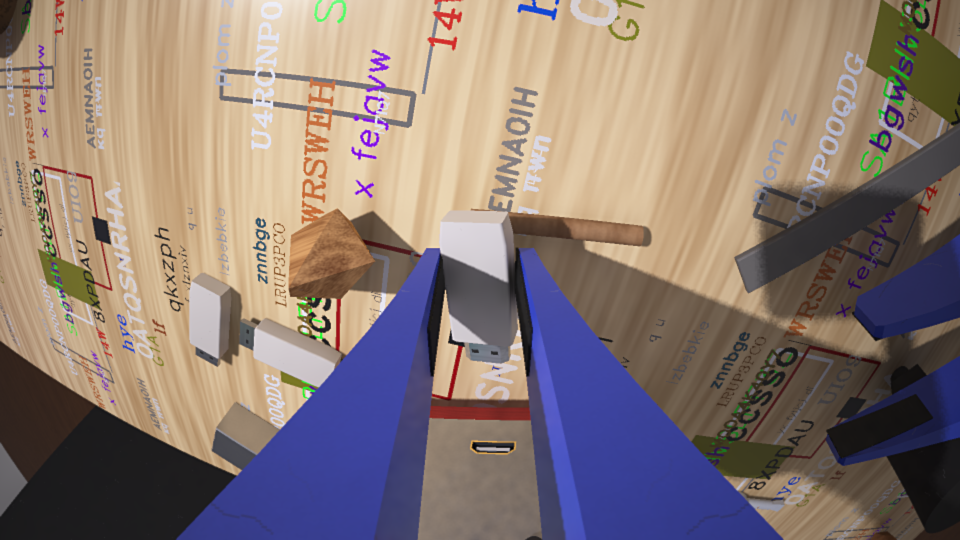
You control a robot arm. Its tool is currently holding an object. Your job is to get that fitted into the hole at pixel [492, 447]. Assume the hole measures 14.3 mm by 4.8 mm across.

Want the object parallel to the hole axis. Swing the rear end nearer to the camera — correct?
No
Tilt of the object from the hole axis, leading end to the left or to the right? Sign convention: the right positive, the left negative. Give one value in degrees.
-1
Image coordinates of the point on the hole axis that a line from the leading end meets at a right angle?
(484, 382)
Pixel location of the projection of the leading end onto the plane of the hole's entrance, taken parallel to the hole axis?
(495, 422)
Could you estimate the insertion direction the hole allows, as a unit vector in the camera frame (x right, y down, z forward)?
[0.10, 0.89, 0.44]
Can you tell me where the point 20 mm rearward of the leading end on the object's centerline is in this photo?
(482, 305)
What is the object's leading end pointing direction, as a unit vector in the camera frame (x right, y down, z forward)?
[0.08, 0.88, 0.47]
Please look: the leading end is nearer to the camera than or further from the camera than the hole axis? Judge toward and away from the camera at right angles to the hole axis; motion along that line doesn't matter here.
Further
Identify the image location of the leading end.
(487, 358)
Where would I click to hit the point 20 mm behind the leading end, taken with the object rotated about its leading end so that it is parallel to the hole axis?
(481, 304)
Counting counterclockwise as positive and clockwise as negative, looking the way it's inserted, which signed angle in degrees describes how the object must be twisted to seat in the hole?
8°
